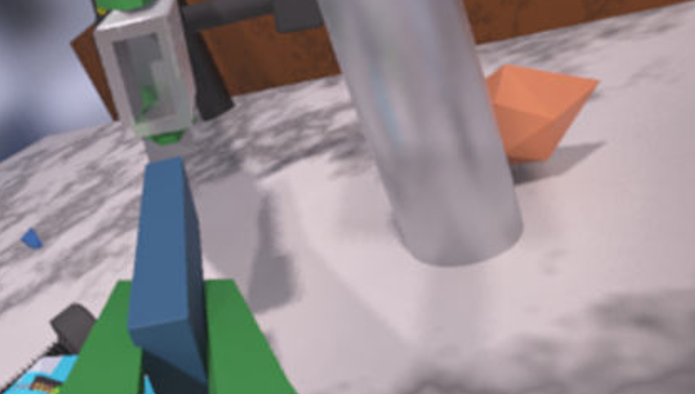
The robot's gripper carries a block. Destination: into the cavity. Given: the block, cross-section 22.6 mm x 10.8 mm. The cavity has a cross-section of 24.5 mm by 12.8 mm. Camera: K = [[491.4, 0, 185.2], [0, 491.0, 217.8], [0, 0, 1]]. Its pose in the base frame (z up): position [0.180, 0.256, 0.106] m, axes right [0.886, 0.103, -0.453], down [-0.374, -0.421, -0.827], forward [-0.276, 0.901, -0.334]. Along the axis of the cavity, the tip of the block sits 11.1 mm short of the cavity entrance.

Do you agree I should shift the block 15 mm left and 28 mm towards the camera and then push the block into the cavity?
No. Tilt the block's tail end 3° left, pivoting on its tip. Then make that move, and slide it straight in.
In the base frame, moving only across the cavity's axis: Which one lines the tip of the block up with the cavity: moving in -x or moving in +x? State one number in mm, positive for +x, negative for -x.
7
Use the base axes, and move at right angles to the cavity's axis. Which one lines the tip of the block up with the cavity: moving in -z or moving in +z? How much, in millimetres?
+z, 30 mm
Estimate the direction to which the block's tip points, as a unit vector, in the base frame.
[-0.06, 0.99, 0.15]
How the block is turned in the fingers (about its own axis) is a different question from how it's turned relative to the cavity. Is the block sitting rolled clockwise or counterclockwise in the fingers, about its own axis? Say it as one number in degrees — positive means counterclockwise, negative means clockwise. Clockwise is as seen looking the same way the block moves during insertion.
14
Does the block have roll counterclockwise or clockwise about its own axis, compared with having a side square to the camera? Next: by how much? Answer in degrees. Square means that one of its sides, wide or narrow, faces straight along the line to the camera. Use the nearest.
Counterclockwise, 14°
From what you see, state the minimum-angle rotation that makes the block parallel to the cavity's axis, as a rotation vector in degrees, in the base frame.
[-1, 0, -3]
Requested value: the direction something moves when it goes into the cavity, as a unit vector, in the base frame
[0.00, 0.99, 0.14]
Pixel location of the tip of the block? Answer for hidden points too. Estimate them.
(173, 193)
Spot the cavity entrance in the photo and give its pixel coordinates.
(145, 81)
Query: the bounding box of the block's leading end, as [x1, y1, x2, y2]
[145, 155, 199, 228]
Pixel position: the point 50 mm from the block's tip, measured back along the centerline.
(173, 306)
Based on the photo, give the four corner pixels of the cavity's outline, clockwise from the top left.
(111, 42), (156, 32), (176, 117), (135, 125)
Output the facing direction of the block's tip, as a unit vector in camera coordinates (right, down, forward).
[-0.02, -0.52, 0.85]
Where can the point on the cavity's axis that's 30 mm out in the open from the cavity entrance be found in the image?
(131, 119)
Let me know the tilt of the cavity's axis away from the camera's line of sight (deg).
18°
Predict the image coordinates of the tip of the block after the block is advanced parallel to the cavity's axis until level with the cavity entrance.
(175, 176)
